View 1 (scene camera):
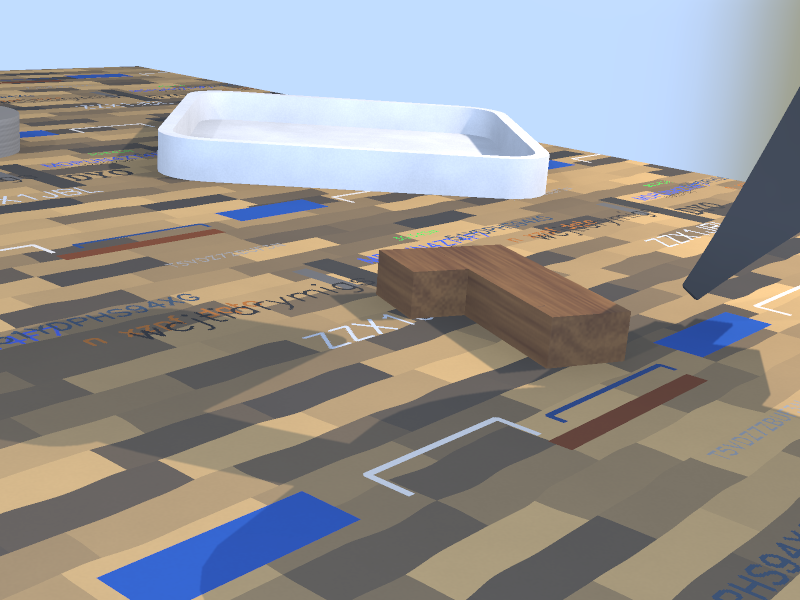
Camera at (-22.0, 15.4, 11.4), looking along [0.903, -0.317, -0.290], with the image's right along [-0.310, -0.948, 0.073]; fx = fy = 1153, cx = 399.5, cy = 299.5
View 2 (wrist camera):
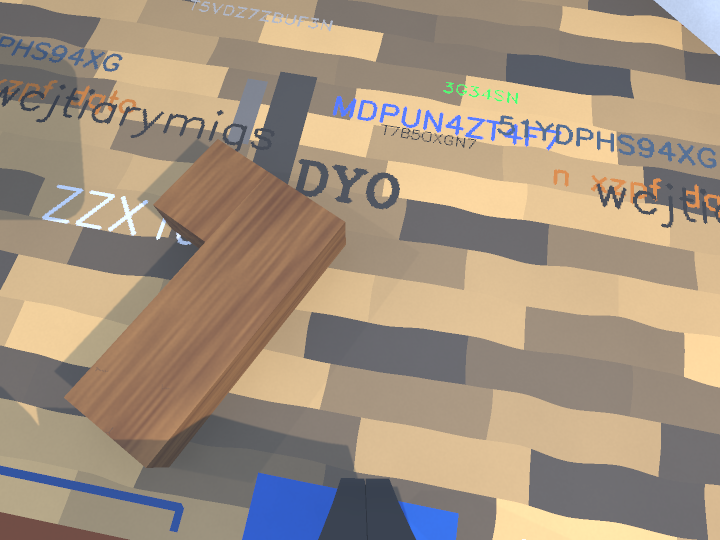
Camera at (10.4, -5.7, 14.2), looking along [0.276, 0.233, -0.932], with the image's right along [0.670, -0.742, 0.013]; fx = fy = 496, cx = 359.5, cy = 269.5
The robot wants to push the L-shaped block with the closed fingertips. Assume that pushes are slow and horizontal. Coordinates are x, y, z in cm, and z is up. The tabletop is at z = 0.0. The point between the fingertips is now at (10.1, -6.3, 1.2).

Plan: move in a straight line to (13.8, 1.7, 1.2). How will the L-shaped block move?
It slides, and turns counterclockwise by about 40° (seen from above).
